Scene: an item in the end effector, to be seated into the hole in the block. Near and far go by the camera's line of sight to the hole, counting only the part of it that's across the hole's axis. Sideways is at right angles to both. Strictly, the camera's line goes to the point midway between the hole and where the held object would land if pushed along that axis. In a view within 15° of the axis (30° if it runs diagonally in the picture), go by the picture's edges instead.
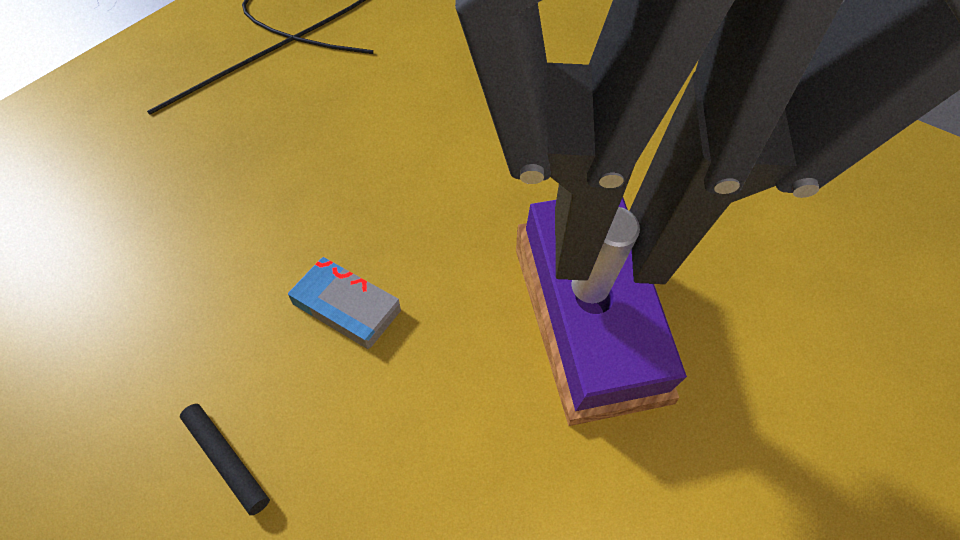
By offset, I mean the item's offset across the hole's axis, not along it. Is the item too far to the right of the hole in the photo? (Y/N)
N
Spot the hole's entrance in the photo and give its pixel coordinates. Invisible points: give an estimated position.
(594,296)
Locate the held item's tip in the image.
(590,286)
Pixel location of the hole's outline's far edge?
(601,280)
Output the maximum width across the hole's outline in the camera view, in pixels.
39
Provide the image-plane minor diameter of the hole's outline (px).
34
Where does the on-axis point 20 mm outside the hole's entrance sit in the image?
(607,268)
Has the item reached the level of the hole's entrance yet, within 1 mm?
no
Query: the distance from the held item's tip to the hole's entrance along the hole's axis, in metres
0.006
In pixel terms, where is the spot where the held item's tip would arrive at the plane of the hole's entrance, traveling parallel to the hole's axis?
(586,294)
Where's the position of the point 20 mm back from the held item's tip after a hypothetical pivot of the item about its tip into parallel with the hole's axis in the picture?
(603,257)
